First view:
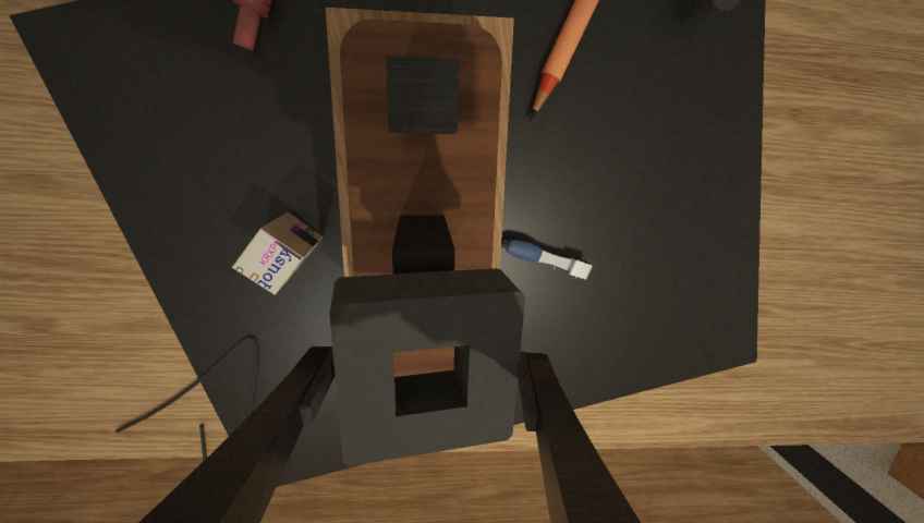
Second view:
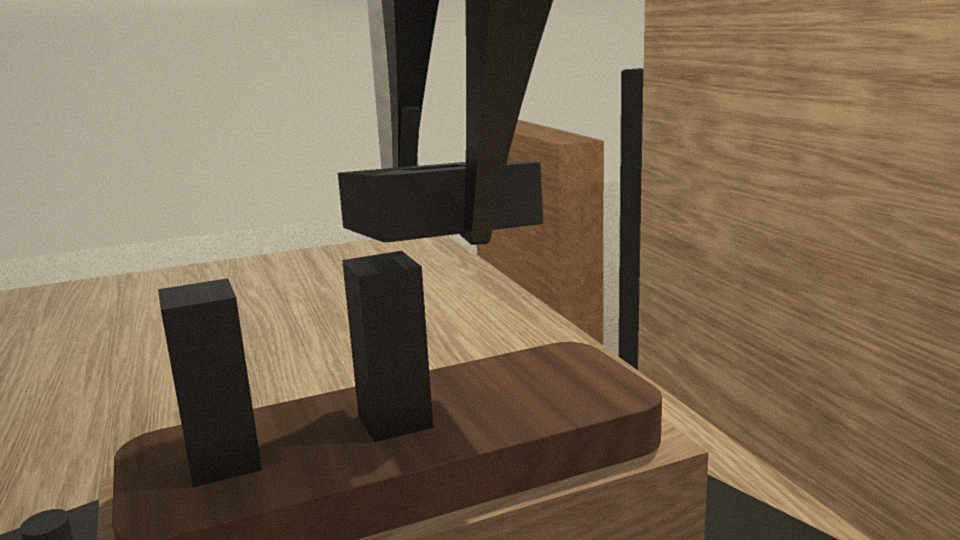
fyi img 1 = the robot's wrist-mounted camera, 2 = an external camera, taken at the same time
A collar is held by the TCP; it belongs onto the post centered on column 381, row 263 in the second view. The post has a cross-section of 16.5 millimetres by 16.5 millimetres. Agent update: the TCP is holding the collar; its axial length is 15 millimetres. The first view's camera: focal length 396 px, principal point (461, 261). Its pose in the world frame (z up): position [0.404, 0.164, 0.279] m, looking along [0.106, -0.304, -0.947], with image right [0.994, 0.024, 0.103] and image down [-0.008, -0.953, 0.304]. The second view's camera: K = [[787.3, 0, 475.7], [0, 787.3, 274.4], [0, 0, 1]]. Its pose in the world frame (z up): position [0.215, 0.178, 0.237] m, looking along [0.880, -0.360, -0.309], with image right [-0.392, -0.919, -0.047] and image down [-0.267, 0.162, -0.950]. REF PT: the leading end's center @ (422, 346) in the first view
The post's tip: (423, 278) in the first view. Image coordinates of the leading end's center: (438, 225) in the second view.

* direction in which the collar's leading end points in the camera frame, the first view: [-0.23, -0.33, 0.91]
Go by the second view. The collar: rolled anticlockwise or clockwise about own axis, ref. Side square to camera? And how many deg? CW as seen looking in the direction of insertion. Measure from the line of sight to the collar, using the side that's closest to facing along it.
anticlockwise, 19.4°
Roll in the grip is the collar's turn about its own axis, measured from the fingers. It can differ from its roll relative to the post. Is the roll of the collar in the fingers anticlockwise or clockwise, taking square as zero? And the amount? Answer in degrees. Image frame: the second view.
clockwise, 0.5°
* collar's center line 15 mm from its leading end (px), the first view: (432, 380)
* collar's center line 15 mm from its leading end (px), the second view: (434, 168)
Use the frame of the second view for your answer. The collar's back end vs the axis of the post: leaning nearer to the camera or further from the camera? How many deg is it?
further, 7.8°
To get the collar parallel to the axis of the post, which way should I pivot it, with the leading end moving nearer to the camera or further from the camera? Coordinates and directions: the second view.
further
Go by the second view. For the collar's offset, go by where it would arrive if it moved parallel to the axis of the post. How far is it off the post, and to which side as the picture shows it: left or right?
15.6 mm to the right
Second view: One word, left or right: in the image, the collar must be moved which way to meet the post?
left
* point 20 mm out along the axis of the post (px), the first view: (425, 309)
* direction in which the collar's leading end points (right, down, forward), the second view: [0.07, 0.98, 0.18]
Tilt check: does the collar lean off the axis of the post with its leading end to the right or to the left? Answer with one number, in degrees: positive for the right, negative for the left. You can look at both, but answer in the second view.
0.5
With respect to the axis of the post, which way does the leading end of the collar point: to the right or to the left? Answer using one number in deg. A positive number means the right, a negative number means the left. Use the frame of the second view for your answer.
0.5
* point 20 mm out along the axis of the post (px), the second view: (374, 186)
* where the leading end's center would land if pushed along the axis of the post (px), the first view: (422, 332)
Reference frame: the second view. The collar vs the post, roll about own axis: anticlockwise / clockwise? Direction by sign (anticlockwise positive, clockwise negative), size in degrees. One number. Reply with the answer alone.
0.0
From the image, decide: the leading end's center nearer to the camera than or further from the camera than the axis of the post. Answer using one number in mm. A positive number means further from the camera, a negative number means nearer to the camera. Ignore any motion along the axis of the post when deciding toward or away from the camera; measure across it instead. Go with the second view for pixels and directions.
4.4
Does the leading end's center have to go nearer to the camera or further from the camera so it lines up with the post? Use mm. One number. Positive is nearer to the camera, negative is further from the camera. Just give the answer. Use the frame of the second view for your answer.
4.4
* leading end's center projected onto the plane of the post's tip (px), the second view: (440, 253)
